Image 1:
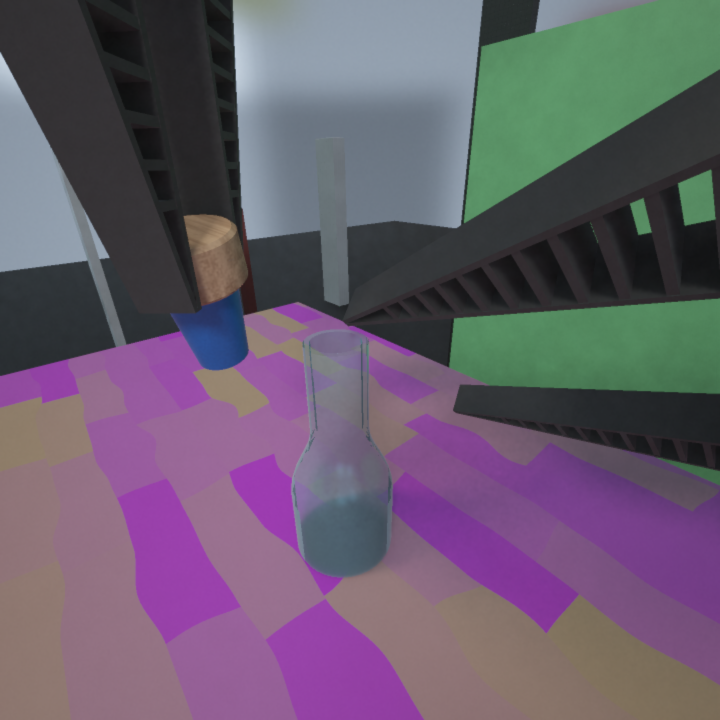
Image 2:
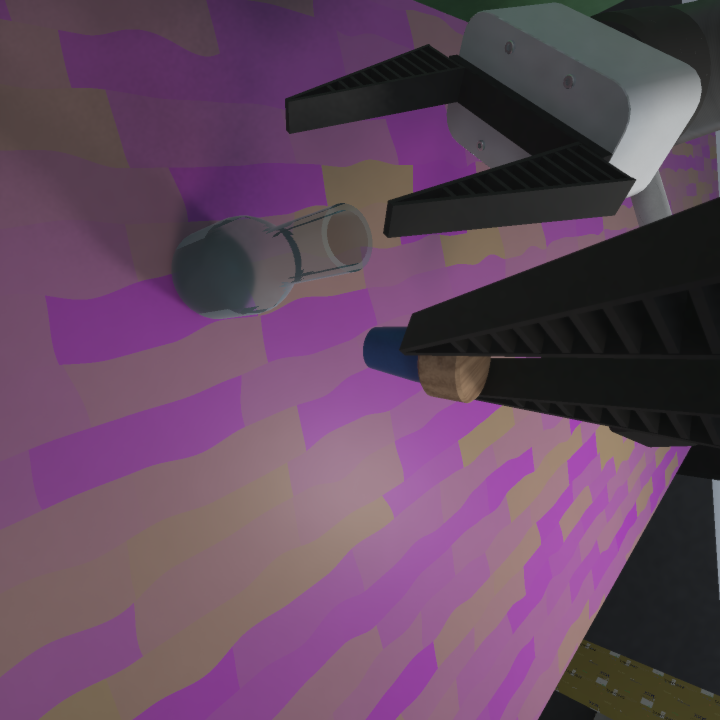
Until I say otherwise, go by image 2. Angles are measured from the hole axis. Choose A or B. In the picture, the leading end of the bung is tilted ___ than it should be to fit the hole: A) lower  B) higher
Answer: B
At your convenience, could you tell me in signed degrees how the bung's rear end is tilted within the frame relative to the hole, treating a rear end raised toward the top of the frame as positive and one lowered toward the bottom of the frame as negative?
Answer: -9°
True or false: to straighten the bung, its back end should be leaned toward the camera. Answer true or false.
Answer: true
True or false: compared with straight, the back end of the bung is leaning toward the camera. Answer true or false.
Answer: false
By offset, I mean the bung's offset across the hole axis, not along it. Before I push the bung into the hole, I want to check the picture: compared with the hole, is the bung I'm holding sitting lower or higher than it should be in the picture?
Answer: lower
